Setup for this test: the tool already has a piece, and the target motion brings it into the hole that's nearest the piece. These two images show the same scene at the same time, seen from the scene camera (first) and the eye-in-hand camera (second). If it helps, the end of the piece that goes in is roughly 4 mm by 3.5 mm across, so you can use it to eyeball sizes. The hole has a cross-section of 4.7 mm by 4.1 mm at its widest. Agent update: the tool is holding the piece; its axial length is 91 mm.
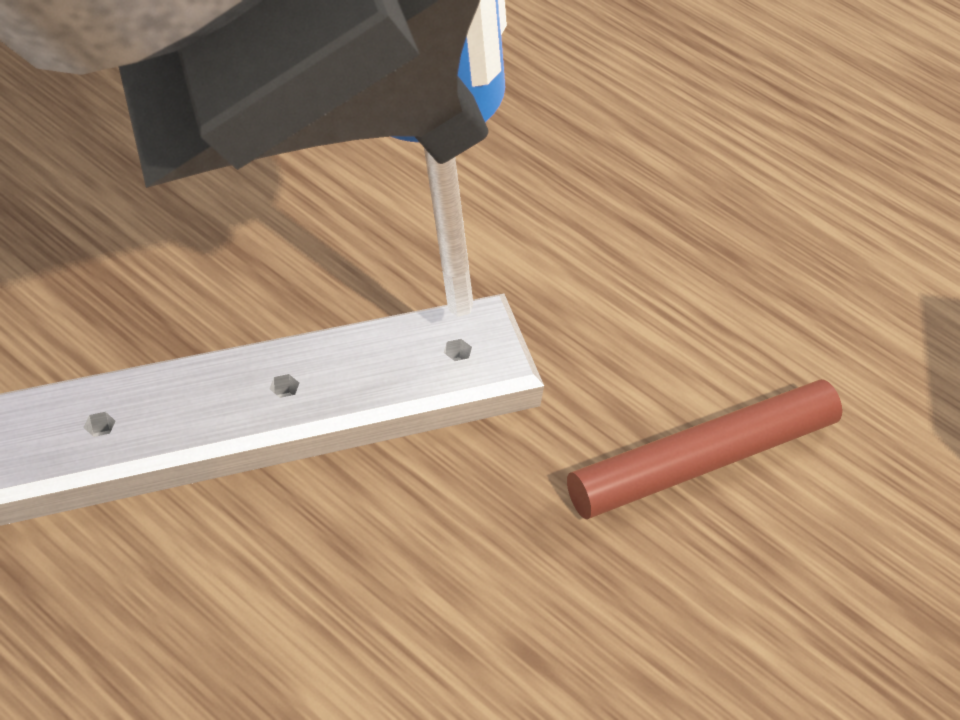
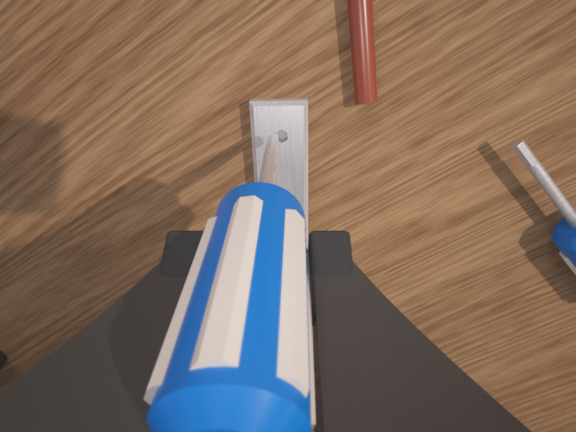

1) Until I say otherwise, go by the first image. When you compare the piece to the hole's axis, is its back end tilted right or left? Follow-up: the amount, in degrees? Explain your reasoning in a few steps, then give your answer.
Tip at (461, 307)
30 mm back along its center line: (442, 173)
If it were straight, that would be at (476, 167)
The difference has a component of 33.0 px left
At about 7.3 px/mm, that's 33.0 / 7.3 = 4.5 mm
Its back end leans asin(4.5 / 30) = 9° that way, so its tip points right
=> left, 9°
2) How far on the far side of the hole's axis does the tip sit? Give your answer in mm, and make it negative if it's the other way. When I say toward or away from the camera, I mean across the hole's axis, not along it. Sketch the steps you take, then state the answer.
The first image: tip at (461, 307), hole at (457, 349)
The second image: tip at (273, 139), hole at (281, 136)
Let g be the gap along the axis, d the offset away from the first image's camera, and s the offset to the right in the first image
s ≈ -0.2 mm
In the first image it looks 6.5 mm out along the axis: 0.62 g + 0.78 d = 6.5
In the second image it looks -2.6 mm across the axis (right is positive): -0.97 d + 0.23 s = -2.6
Solving: g = 7.2 mm, d = 2.6 mm
=> 2.6
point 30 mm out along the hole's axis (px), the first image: (472, 217)
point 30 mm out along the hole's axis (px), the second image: (278, 161)
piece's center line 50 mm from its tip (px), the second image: (259, 233)
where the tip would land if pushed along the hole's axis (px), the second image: (274, 134)
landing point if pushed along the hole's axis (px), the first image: (457, 337)
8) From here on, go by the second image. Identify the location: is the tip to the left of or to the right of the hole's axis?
left
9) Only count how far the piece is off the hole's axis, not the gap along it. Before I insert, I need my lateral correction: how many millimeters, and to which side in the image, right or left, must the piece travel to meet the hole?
2.5 mm, right
